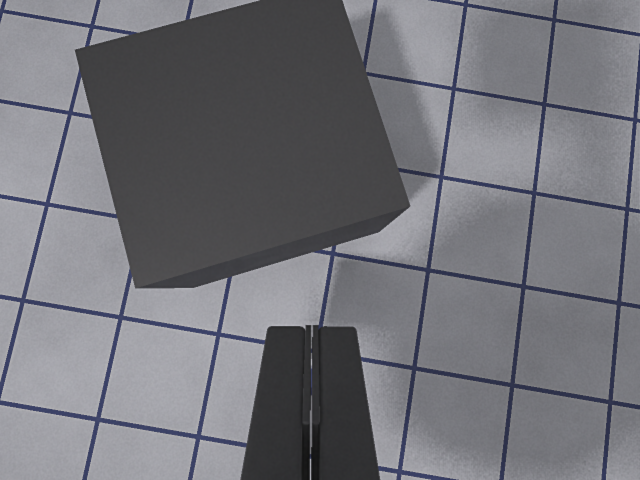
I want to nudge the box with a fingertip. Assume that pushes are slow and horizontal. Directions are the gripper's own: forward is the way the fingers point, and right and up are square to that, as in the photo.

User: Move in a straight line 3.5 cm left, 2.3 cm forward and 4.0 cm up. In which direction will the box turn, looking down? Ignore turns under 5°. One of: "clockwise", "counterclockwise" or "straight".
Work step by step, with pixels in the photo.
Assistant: The push goes from (311, 357) to (181, 179).
In the photo, it goes mostly up.
The center of mass is at (253, 157). Projected to the push's height, it's at (247, 142).
The push's line passes left of the center of mass.
Pushing up, left of the center of mass, turns it clockwise.
Answer: clockwise
